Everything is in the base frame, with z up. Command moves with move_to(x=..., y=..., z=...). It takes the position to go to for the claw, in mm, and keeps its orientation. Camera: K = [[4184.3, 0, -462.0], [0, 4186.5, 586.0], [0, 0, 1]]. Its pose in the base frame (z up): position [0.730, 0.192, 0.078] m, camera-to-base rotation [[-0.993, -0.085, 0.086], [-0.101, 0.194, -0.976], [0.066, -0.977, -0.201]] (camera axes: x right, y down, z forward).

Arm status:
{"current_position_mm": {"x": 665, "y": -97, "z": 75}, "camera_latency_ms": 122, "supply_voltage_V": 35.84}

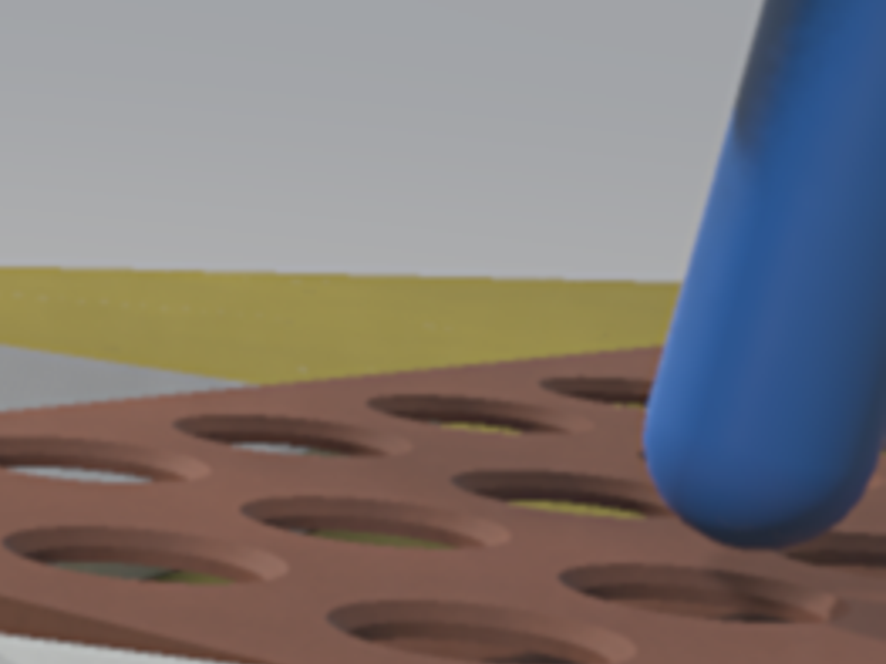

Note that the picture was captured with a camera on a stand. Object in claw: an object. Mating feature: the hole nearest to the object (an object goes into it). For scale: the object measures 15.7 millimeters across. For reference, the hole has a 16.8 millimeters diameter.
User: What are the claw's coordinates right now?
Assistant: {"x": 665, "y": -97, "z": 75}
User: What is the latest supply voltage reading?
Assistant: 35.84 V
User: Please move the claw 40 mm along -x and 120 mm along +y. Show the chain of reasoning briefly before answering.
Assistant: Now at {"x": 665, "y": -97, "z": 75}
Move by {"x": -40, "y": 120, "z": 0}
x: 665 - 40 = 625
y: -97 + 120 = 23
z: 75 + 0 = 75
=> move_to(x=625, y=23, z=75)
